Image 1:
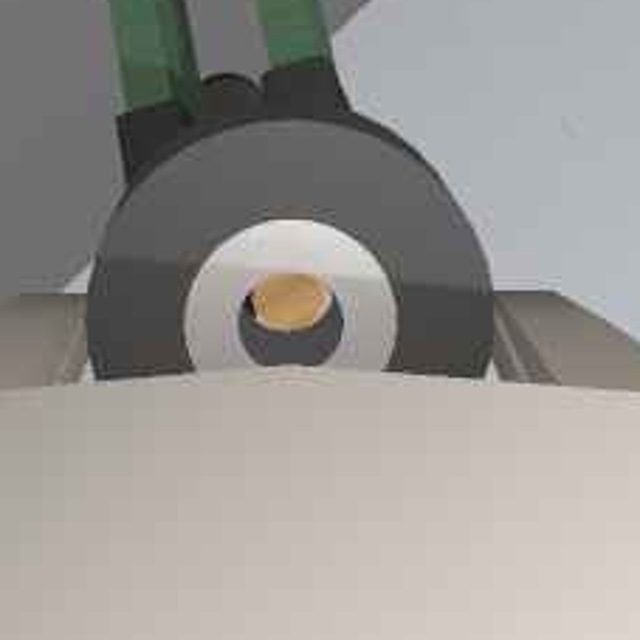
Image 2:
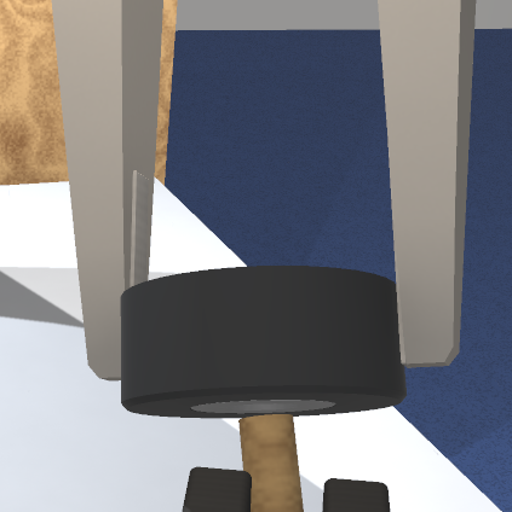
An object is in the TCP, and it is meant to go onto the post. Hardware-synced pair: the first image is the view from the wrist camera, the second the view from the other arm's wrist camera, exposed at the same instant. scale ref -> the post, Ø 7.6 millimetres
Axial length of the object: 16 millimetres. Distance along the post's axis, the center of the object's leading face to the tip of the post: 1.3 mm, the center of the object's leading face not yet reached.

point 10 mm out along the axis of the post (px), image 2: (258, 346)
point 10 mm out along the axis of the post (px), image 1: (297, 322)
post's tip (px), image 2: (265, 418)
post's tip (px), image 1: (288, 296)
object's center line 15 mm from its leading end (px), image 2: (258, 300)
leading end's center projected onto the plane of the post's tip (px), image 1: (286, 281)
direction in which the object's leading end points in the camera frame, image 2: [0.02, 0.95, -0.30]

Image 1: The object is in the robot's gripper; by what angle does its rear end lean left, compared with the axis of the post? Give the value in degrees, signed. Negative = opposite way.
3

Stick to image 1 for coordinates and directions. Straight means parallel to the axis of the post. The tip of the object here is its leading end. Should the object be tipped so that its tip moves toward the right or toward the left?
Its tip should move toward the left.
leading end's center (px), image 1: (287, 284)
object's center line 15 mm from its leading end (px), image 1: (290, 322)
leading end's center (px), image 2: (262, 407)

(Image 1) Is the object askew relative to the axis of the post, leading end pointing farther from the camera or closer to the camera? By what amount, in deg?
farther, 2 deg

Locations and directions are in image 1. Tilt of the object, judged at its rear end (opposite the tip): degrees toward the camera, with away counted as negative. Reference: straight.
2°

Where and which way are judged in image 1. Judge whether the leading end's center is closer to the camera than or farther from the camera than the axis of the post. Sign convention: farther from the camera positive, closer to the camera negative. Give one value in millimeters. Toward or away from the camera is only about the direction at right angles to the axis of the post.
-1.6

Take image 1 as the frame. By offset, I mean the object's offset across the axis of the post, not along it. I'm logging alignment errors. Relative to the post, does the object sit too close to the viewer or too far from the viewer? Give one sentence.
It sits too close to the viewer.
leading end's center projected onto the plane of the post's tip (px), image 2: (263, 416)
